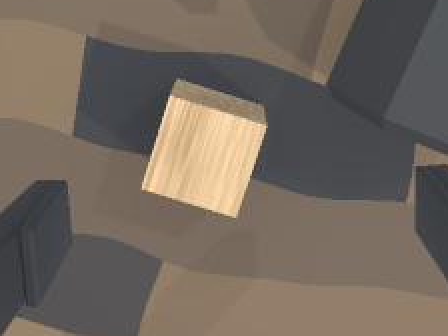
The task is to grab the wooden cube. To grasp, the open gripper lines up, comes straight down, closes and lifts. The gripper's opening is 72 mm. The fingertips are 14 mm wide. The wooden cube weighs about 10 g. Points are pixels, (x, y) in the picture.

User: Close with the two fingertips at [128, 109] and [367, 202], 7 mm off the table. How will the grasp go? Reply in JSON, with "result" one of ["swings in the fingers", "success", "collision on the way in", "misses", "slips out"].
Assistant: {"result": "success"}
